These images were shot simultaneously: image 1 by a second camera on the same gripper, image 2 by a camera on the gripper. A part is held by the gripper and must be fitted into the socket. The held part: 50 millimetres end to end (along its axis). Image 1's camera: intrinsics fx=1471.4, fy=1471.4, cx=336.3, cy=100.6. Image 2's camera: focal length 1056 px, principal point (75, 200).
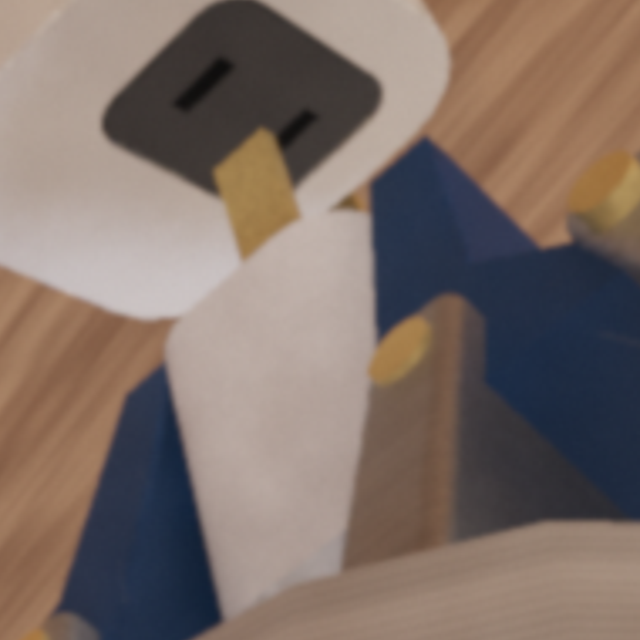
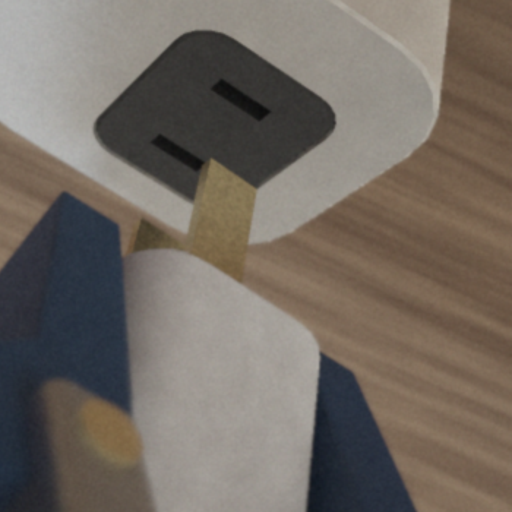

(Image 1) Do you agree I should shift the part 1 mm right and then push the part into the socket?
No. That move goes the wrong way. Tilt the part's back end 3° right and 6° to the far side, pivoting on its tip. Shift the part 1 mm left. Then slide it straight in.
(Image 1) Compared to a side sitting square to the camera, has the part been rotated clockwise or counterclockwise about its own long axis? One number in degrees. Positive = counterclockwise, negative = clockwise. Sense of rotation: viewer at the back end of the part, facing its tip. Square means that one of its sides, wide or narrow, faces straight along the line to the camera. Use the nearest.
28
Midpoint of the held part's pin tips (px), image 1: (288, 182)
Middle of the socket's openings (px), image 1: (247, 110)
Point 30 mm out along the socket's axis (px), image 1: (348, 334)
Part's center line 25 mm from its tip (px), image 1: (357, 377)
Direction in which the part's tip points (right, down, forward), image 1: [-0.25, -0.60, 0.76]
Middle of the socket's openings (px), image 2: (208, 127)
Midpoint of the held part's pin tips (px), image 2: (193, 204)
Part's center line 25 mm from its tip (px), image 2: (153, 388)
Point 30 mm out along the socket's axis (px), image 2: (147, 340)
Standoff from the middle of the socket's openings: 11 mm
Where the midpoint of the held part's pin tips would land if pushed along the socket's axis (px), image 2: (214, 131)
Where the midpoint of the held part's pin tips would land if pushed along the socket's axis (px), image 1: (252, 104)
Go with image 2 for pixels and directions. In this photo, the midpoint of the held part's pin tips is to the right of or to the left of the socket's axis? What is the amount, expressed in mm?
Right, 1 mm
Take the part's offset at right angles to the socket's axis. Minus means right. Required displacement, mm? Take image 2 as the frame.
1 mm
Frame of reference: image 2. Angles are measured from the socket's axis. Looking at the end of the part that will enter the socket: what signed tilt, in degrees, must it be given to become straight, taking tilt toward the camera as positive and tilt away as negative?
6°
